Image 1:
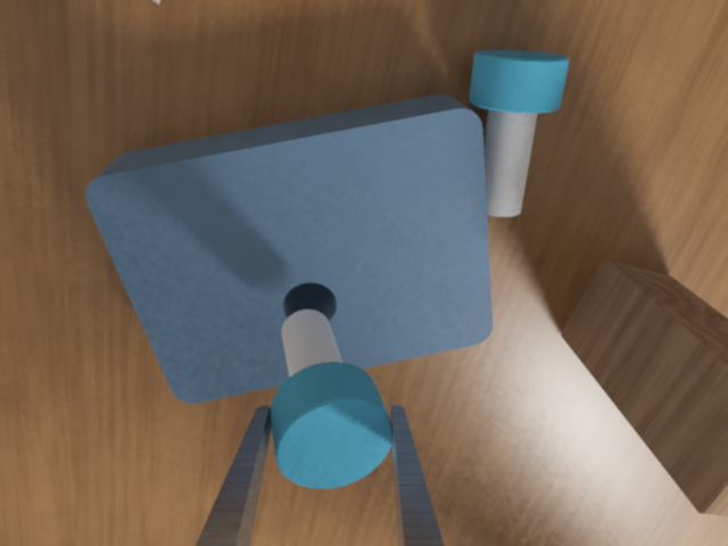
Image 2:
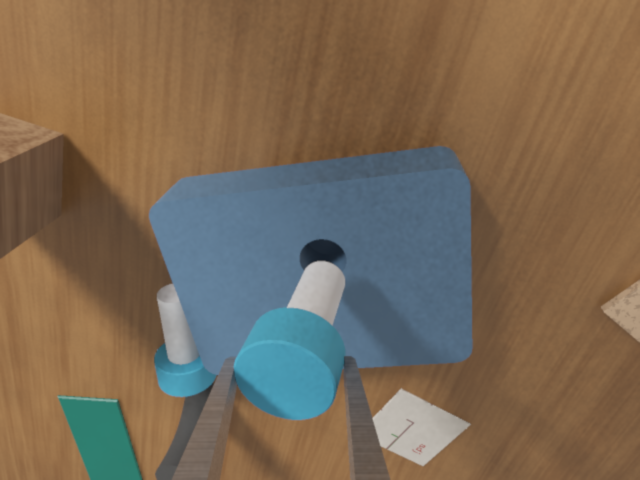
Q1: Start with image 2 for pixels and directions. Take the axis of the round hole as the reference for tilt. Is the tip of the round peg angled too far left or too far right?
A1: Too far right

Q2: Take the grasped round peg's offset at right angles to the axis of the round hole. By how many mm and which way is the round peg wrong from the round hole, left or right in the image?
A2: 1.5 mm right

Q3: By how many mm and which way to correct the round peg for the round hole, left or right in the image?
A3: 1.5 mm left

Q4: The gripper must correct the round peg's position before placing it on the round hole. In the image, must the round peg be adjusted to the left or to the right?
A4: To the left
